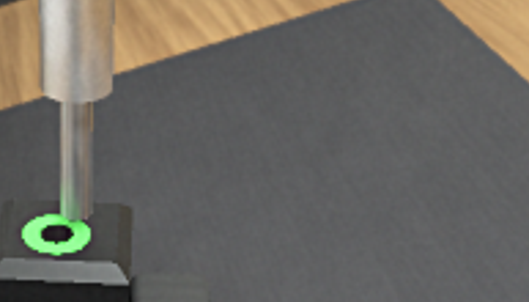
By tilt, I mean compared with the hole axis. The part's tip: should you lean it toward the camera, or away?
away
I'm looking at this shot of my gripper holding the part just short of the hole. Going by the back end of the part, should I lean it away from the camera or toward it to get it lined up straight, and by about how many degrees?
Toward the camera, 2°
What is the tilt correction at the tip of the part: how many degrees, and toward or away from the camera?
2° away from the camera
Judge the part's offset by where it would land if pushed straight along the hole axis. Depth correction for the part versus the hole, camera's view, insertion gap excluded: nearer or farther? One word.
nearer
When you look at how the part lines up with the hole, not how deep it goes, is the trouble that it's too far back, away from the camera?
Yes
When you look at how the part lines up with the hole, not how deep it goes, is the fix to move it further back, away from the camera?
No
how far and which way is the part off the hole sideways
2.5 mm right
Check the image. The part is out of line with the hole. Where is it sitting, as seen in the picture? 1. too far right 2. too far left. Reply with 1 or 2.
1
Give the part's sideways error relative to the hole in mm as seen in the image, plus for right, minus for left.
+2.5 mm
